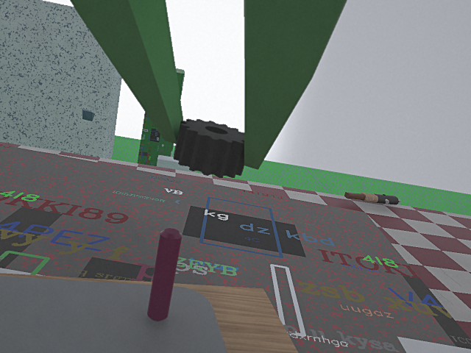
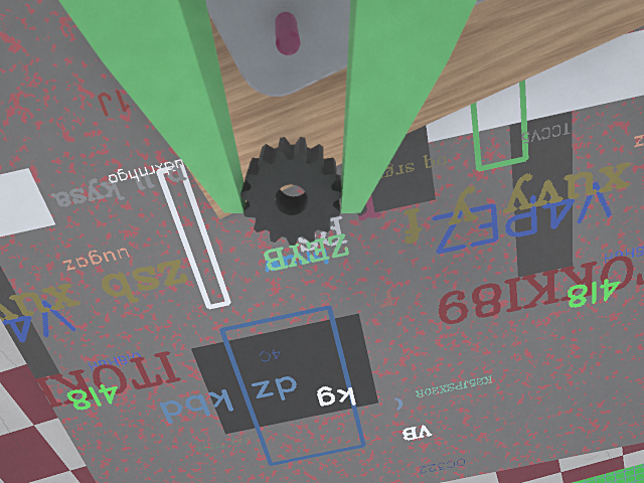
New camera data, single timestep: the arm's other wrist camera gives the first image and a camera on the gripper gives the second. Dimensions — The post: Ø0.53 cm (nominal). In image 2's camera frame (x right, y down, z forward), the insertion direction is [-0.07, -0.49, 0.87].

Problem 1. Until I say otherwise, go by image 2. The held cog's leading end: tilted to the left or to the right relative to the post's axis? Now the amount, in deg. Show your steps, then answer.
Leading end at (293,182)
10 mm back along its center line: (291,199)
If it were straight, that would be at (294,202)
The difference has a component of 3.3 px to the left
At about 4.89 px/mm, that's 3.3 / 4.89 = 0.7 mm
Its tail end leans asin(0.7 / 10) = 4° that way, so its leading end points to the right
Answer: right, 4°
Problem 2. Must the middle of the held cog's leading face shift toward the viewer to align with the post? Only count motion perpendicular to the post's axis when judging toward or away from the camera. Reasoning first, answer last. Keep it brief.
Image 2: leading end at (293,182), post at (288,43)
Image 1: leading end at (208,163), post at (171,231)
Let g be the gap along the axis, d the offset away from image 2's camera, and s the offset to the right in image 2
s ≈ -1.4 mm
In image 2 it looks 28.8 mm out along the axis: 0.21 g + 0.98 d + 0.02 s = 28.8
In image 1 it looks 20.7 mm out along the axis: 0.92 g + 0.38 d + 0.08 s = 20.7
Solving: g = 11.5 mm, d = 27.0 mm
Answer: yes
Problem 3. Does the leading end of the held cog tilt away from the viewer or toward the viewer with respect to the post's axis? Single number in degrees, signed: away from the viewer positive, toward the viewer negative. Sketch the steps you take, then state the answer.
If it were straight, the held cog would be seen about 24° from end-on
It's seen about 21° from end-on
Its tail end leans 24 - 21 = 3° toward the viewer, so its leading end points away from the viewer
Answer: 3
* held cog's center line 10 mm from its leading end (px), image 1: (216,131)
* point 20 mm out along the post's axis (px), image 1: (185,151)
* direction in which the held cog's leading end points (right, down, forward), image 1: [-0.25, 0.92, 0.32]
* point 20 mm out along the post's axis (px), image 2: (290,67)
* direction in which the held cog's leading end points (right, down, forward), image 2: [0.00, -0.44, 0.90]
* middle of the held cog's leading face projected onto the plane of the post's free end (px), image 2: (291,161)
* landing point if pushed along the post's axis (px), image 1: (201,201)
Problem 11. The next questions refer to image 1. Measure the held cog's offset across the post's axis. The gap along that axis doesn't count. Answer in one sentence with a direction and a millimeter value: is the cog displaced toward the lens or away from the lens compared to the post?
It is displaced 26.3 mm away from the lens.
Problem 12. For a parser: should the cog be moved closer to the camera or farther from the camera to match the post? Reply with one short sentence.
It should be moved closer to the camera.
